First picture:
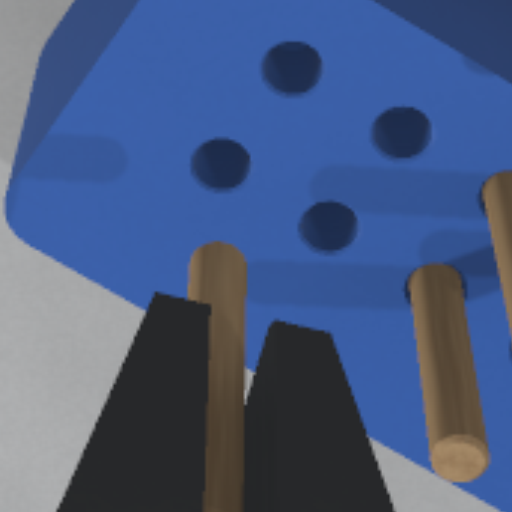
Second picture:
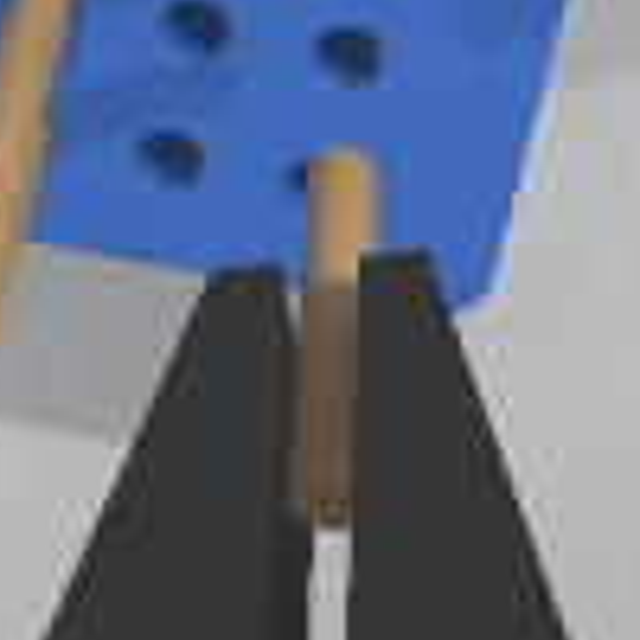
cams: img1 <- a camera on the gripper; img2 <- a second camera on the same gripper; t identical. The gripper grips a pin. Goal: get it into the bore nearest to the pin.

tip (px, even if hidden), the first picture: [218, 263]
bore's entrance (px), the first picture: [222, 165]
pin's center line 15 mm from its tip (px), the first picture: [213, 377]
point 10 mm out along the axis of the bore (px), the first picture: [219, 227]
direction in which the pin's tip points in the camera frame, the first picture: [0.06, -0.35, 0.94]
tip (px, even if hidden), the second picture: [341, 173]
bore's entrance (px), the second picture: [346, 59]
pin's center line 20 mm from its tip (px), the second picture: [333, 360]
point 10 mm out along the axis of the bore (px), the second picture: [343, 132]
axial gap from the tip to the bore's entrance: 15.2 mm
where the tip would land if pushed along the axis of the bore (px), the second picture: [345, 59]
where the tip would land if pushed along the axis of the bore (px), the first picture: [222, 166]
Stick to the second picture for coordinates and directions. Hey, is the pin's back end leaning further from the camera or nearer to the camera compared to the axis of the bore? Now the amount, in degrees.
0°
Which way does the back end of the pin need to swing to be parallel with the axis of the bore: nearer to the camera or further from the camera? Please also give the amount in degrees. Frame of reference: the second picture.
0°
